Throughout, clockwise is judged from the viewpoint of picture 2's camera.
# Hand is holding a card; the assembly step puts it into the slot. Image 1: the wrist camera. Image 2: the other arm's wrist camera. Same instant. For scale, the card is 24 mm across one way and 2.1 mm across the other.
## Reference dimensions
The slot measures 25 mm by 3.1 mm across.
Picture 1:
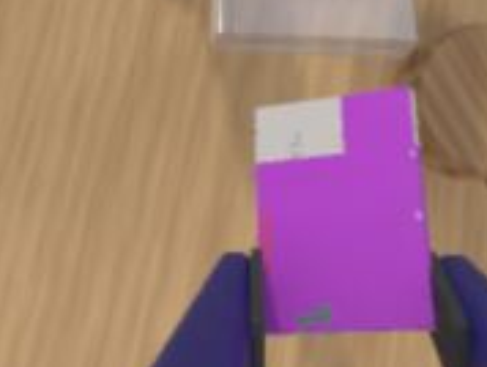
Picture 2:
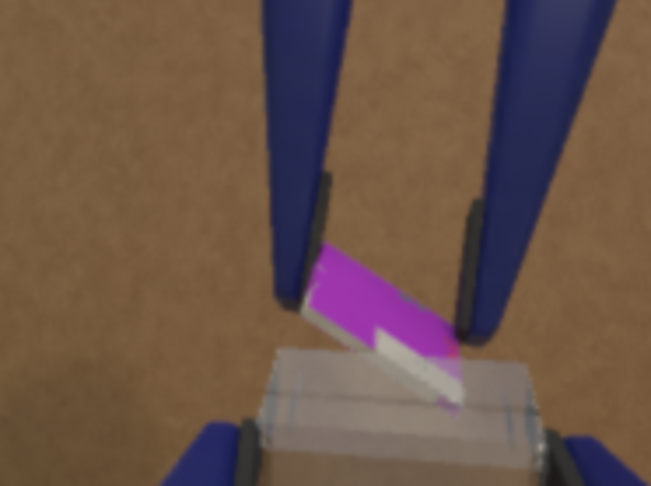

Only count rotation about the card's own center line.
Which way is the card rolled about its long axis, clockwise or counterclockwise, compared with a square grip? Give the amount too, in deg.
clockwise, 24 degrees
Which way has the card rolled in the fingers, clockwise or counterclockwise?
clockwise
